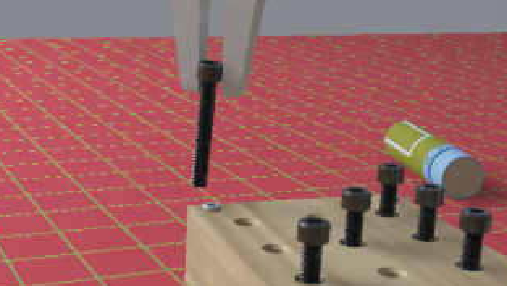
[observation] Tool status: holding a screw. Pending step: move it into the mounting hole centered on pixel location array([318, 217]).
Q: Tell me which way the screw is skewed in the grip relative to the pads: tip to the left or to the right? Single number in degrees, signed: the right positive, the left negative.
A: -5

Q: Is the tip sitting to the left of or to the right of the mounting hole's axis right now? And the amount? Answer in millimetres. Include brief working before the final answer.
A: Tip at [198, 185], mounting hole at [318, 217]
Gap along the axis ≈ 4.2 mm
Pushed straight in, it lands at [198, 198]
Its miss has a component of 121.1 px to the left
Scale that way ≈ 3.44 px/mm
Offset = 121.1 / 3.44 = 35.2 mm
So: 35.2 mm left

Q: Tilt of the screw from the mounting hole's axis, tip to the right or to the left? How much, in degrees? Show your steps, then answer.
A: Tip at [198, 185]
30 mm back along its center line: [208, 87]
If it were straight, that would be at [202, 85]
The difference has a component of 6.3 px to the right
At about 3.48 px/mm, that's 6.3 / 3.48 = 1.8 mm
Its top leans asin(1.8 / 30) = 3° that way, so its tip points to the left
So: 3 deg left

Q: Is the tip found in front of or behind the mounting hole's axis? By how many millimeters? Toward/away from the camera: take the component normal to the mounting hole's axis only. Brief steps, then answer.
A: Tip at [198, 185], mounting hole at [318, 217]
Gap along the axis ≈ 4.2 mm
Pushed straight in, it lands at [198, 198]
Its miss has a component of 11.5 px away from the viewer
Scale that way ≈ 1.02 px/mm
Offset = 11.5 / 1.02 = 11.3 mm
So: 11.3 mm behind
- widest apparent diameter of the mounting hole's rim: 19 px
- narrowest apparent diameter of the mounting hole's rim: 6 px
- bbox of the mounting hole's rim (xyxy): [309, 214, 328, 220]
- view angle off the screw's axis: 69 deg
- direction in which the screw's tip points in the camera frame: [-0.10, 0.93, 0.34]
